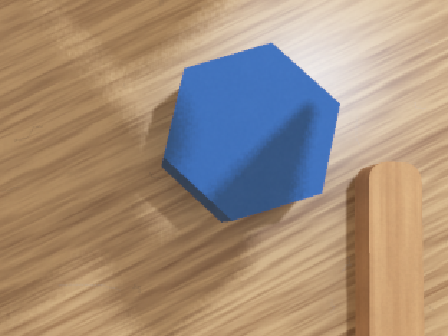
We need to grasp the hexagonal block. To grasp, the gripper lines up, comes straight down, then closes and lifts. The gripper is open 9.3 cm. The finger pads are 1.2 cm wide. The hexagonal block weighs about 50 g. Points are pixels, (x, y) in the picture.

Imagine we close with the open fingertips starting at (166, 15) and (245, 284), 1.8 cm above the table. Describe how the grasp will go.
It's held firmly, and lifts cleanly.
